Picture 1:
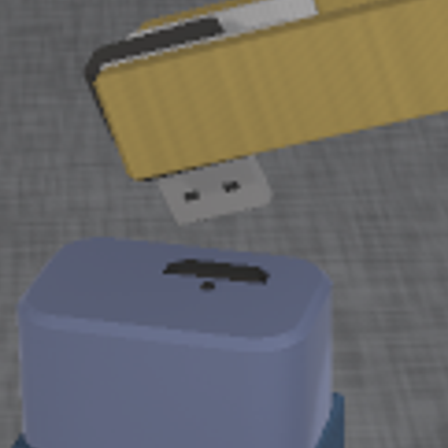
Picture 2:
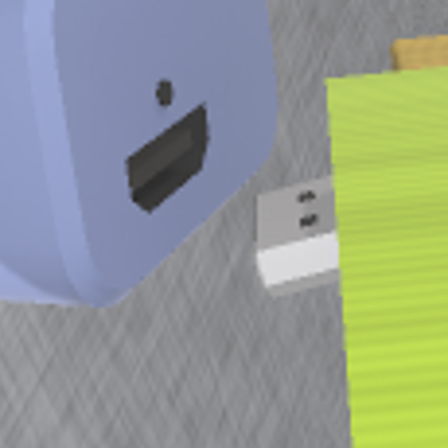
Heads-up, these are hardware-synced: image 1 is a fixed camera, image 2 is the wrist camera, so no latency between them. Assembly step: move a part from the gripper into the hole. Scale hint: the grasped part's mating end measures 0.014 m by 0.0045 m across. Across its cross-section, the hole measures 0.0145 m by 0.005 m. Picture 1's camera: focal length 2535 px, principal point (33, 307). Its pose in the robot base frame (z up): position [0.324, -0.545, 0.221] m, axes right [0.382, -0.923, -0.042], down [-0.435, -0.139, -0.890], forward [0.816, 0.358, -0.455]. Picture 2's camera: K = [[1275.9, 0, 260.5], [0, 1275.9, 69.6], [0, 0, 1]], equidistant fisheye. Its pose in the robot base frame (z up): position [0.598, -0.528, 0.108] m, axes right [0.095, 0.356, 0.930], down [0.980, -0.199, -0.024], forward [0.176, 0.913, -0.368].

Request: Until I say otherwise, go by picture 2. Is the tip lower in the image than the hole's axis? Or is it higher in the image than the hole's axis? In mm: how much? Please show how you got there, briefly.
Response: Tip at (261, 249), hole at (172, 159)
Gap along the axis ≈ 6.2 mm
Pushed straight in, it lands at (188, 247)
Its miss has a component of 86.7 px down in the image
Scale that way ≈ 12.86 px/mm
Offset = 86.7 / 12.86 = 6.7 mm
Answer: 6.7 mm lower
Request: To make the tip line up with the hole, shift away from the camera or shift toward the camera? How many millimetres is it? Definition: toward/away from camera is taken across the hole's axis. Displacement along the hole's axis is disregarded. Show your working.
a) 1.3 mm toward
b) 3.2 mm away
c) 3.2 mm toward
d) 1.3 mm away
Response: Picture 2: tip at (261, 249), hole at (172, 159)
Picture 1: tip at (227, 207), hole at (218, 270)
Let g be the gap along the axis, d the offset away from picture 2's camera, and s the offset downward in picture 2
s ≈ 6.7 mm
In picture 2 it looks 6.9 mm out along the axis: 0.9 g + 0.43 d - 0.02 s = 6.9
In picture 1 it looks 1.4 mm across the axis (right is positive): -0.8 d + 0.59 s = 1.4
Solving: g = 6.3 mm, d = 3.2 mm
Answer: c
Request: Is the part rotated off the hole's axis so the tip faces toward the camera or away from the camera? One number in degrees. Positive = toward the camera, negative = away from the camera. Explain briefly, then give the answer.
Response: If it were straight, the part would be seen about 68° from end-on
It's seen about 85° from end-on
Its back end leans 85 - 68 = 17° away from the camera, so its tip points toward the camera
Answer: 17
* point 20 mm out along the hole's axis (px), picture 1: (216, 137)
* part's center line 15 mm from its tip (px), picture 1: (184, 118)
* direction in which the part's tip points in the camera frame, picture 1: [0.42, 0.79, 0.44]
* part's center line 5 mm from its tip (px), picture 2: (324, 232)
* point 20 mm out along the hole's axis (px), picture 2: (426, 160)
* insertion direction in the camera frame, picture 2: [-0.93, 0.02, 0.37]
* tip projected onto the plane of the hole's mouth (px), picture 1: (227, 247)
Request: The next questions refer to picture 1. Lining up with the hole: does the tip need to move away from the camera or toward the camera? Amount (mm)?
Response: 7.4 mm toward
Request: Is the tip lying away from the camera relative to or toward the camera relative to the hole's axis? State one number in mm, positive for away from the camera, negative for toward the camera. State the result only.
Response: 7.4
